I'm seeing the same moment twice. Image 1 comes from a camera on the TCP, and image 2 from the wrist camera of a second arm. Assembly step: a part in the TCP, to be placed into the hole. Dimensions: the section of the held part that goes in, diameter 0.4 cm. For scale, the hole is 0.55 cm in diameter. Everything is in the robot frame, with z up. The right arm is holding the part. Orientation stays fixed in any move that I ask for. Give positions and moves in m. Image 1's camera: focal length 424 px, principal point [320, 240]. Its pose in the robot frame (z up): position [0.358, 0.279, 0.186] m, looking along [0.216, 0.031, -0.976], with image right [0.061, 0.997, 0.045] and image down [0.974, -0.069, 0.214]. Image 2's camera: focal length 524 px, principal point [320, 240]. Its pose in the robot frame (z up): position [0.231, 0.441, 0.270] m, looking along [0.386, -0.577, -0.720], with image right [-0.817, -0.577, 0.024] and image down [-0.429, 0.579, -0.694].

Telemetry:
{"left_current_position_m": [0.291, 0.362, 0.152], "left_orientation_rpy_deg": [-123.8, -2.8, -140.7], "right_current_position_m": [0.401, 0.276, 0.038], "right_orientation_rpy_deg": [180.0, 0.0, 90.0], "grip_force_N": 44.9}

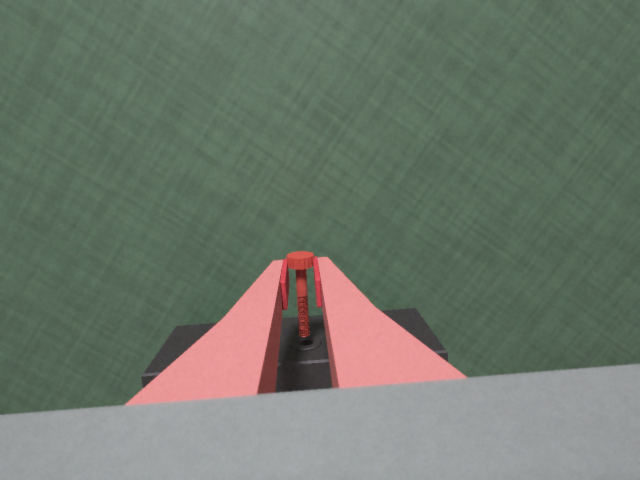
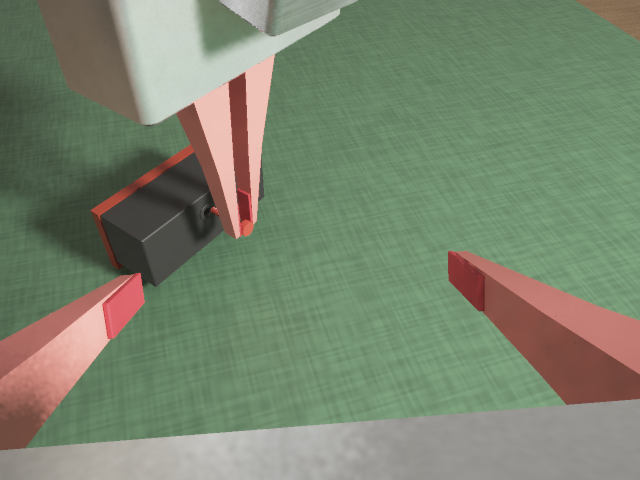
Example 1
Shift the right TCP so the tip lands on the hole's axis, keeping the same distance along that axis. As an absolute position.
[0.401, 0.276, 0.033]
